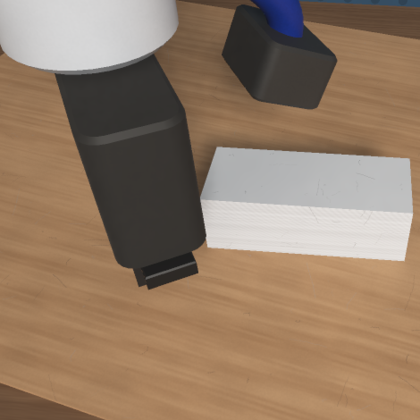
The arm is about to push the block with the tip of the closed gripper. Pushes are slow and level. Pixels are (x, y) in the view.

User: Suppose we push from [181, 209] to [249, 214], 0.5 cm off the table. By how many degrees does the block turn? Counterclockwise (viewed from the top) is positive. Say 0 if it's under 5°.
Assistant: 0
